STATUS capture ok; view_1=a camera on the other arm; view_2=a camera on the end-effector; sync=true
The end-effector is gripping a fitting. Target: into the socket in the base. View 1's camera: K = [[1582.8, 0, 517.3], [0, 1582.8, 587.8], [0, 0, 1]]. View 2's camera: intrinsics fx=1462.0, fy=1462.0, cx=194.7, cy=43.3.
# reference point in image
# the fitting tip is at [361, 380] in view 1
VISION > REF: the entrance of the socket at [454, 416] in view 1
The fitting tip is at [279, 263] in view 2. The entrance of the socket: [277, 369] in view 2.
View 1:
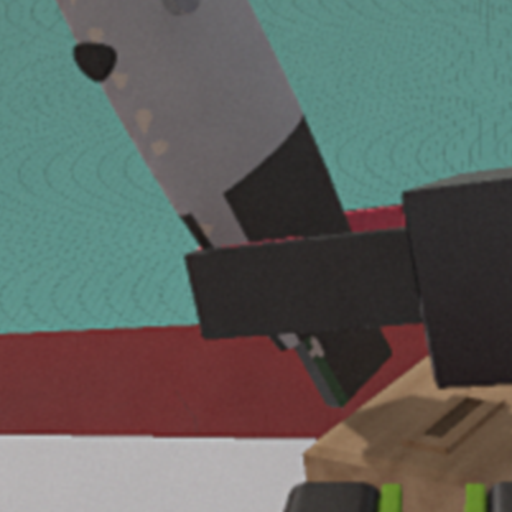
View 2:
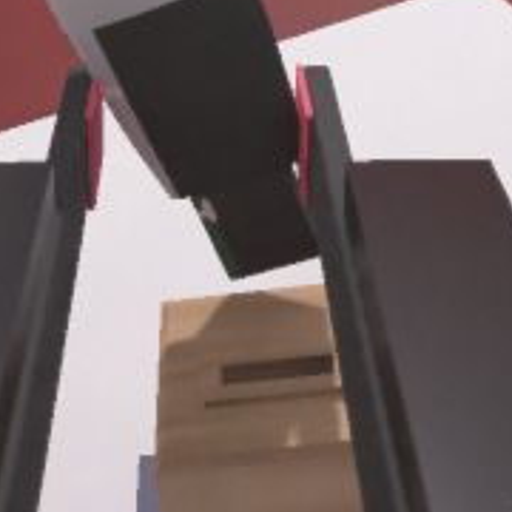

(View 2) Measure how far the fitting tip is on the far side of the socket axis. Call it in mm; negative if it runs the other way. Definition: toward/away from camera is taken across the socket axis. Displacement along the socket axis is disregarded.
15
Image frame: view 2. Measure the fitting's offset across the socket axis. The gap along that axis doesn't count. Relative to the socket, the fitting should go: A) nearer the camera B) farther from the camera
A
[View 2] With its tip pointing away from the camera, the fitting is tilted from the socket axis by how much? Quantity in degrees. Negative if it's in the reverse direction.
-15
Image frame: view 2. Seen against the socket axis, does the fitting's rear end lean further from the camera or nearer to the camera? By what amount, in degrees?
15° further
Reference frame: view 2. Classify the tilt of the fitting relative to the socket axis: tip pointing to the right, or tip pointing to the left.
right
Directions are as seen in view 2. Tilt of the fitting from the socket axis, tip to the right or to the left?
right
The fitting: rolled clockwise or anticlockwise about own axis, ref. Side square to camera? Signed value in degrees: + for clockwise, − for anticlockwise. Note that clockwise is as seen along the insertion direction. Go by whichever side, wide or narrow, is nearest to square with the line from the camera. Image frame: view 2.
23
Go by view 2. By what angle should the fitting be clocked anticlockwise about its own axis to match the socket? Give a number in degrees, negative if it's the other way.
11
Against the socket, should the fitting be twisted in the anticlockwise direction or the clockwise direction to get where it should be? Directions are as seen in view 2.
anticlockwise
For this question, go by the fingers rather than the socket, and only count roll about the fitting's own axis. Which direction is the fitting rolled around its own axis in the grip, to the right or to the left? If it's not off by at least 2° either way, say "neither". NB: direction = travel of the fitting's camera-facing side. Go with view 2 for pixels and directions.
left
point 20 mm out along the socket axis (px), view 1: [444, 278]
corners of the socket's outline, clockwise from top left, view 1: [421, 434], [467, 396], [486, 400], [441, 438]
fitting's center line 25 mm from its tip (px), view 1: [280, 232]
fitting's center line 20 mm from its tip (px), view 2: [210, 118]
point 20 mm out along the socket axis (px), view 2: [253, 228]
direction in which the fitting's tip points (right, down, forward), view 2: [0.41, 0.88, 0.25]
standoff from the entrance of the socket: 2 mm
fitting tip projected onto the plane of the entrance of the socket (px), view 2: [281, 277]
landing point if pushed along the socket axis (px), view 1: [362, 395]
